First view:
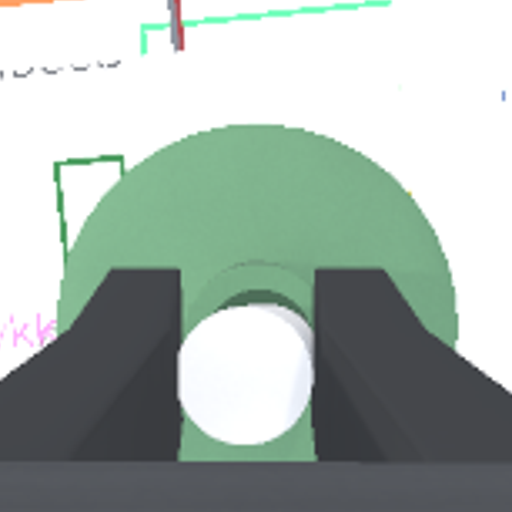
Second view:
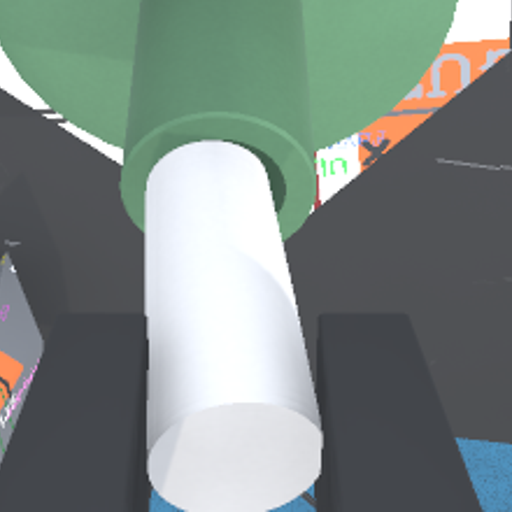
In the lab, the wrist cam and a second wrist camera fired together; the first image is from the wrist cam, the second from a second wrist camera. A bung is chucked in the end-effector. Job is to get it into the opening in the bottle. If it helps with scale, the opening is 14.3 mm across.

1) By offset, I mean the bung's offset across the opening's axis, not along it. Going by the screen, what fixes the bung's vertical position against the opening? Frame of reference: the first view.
Bring it higher
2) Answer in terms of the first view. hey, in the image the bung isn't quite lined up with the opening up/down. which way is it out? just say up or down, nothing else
down
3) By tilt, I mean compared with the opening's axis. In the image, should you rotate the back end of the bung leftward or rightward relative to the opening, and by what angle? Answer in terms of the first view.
Rightward, 5.4°
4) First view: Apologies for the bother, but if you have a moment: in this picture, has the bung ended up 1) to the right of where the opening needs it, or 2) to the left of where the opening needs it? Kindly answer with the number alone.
1
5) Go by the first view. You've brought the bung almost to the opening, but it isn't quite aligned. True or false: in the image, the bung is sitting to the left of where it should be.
False
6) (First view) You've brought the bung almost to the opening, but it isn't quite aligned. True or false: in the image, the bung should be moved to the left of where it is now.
True
